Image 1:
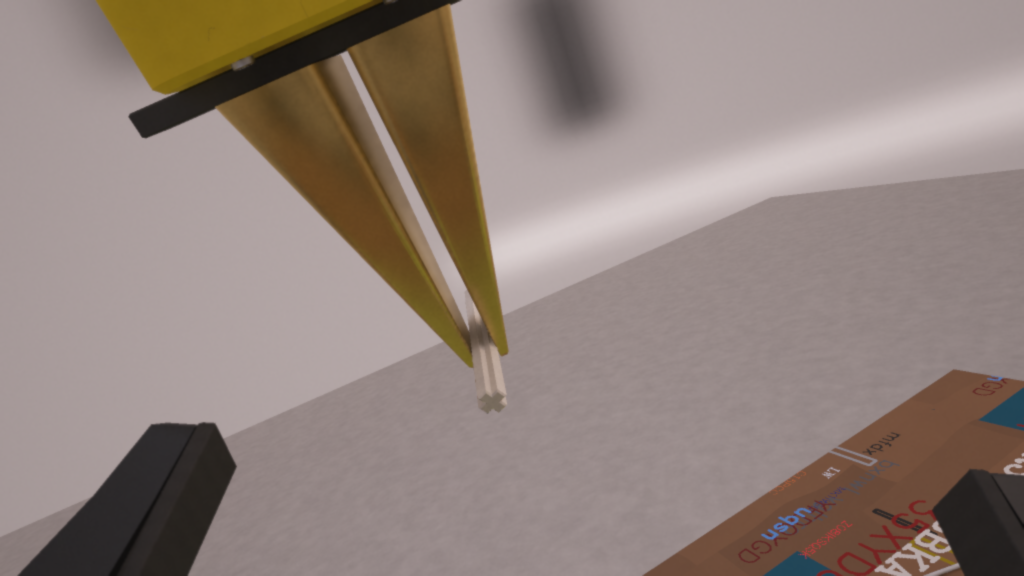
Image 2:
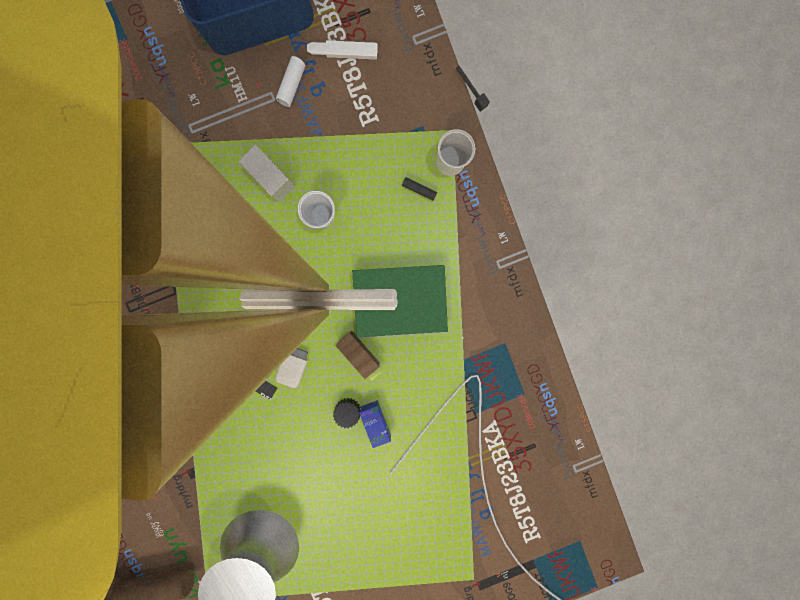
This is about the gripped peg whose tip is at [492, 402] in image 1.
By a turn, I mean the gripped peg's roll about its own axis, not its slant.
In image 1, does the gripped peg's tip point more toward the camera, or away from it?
toward
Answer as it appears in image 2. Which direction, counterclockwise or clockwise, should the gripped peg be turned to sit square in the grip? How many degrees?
counterclockwise, 26.0°
